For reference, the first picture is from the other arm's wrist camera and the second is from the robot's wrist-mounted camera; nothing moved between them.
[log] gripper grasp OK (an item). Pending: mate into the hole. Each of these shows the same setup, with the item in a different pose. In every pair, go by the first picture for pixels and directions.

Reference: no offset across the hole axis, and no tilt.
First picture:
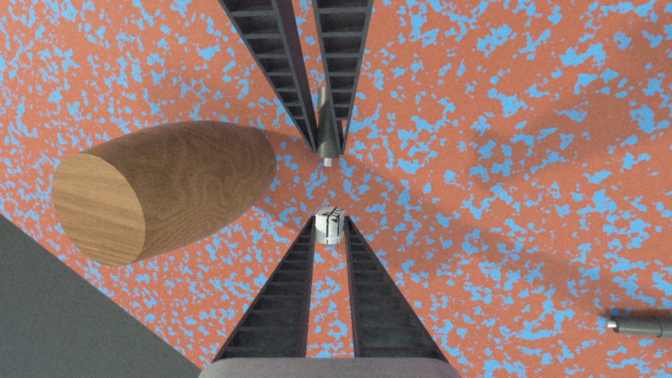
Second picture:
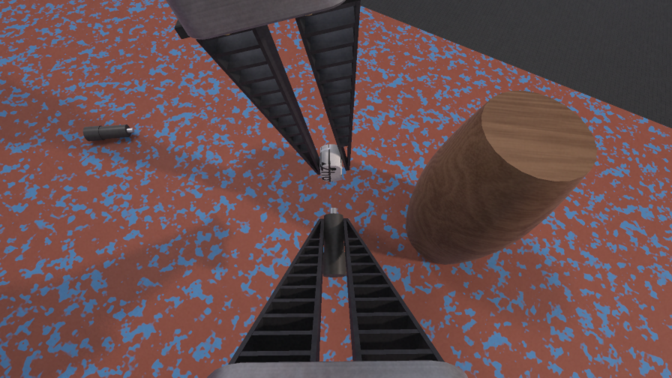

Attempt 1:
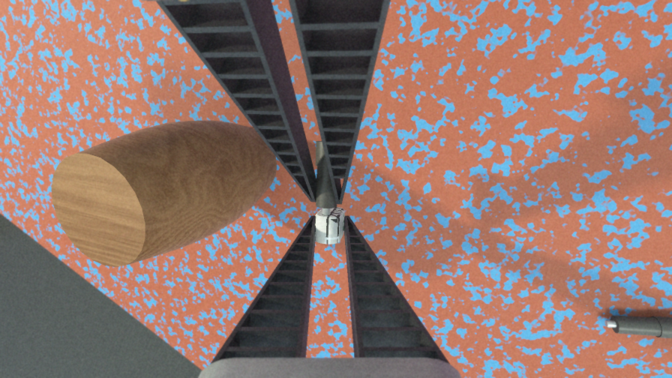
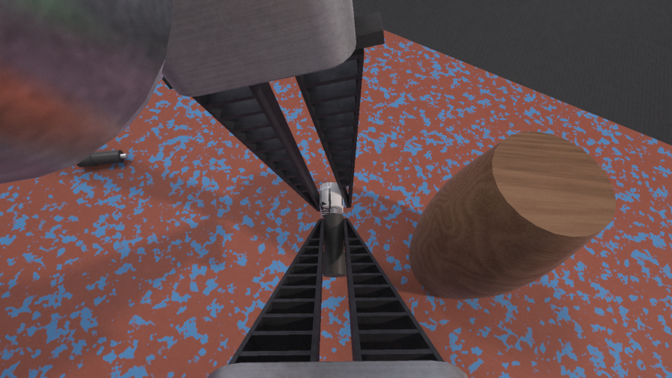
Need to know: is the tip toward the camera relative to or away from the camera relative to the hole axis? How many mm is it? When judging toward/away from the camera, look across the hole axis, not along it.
0.0 mm

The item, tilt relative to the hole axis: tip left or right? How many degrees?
right, 0.1 deg

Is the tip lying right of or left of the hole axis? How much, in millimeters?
0.0 mm

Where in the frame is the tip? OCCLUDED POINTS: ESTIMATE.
[326, 214]

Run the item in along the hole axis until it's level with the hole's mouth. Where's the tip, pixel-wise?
[326, 214]

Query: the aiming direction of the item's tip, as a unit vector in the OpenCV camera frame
[-0.03, 0.98, 0.20]

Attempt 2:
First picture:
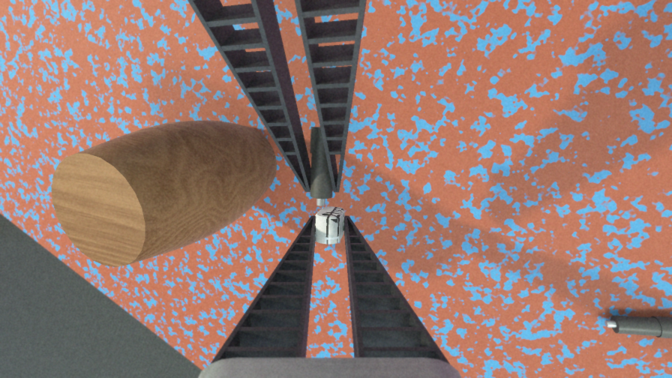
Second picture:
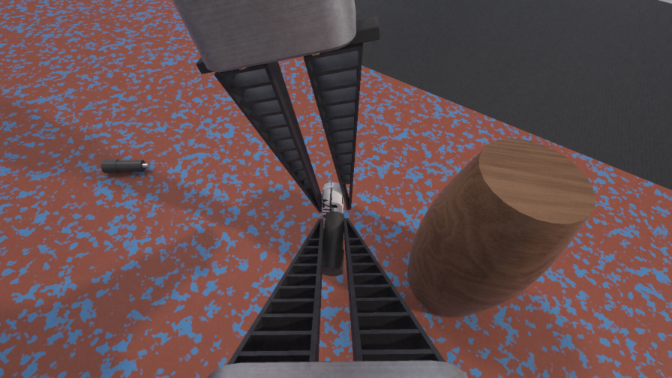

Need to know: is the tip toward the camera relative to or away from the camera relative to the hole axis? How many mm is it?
toward, 8.9 mm

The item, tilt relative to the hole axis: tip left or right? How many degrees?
left, 0.6 deg

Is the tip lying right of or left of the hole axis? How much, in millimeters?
left, 3.2 mm

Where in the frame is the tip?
[320, 204]

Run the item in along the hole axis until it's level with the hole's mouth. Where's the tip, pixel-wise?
[320, 218]

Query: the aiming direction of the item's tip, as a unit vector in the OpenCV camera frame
[-0.05, 0.97, 0.23]

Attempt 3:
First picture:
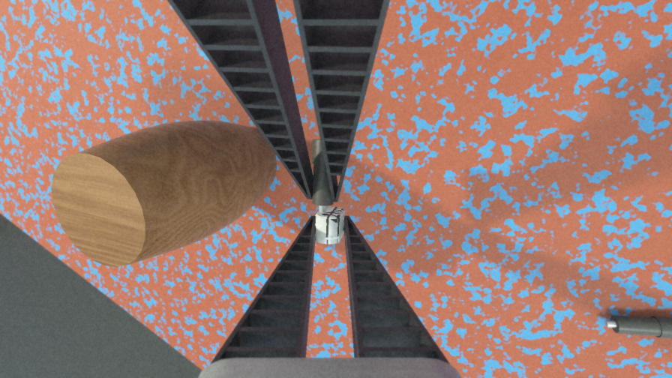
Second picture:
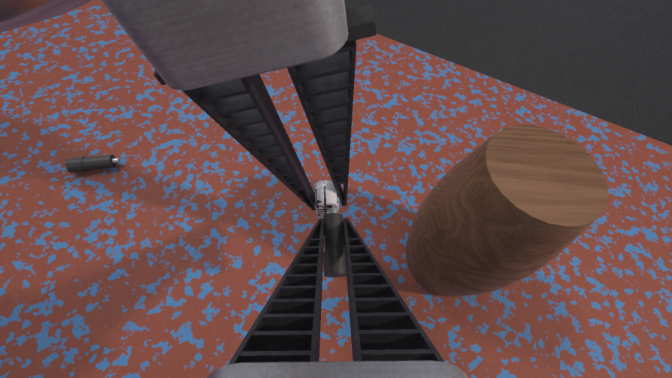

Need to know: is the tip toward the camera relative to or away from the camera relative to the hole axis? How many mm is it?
away, 2.1 mm

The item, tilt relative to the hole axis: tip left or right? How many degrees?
0.0 deg

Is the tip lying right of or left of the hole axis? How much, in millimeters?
left, 2.2 mm

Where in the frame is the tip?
[322, 211]

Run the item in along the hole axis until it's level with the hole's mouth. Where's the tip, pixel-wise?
[322, 213]

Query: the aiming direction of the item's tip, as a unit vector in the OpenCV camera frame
[-0.04, 0.98, 0.19]
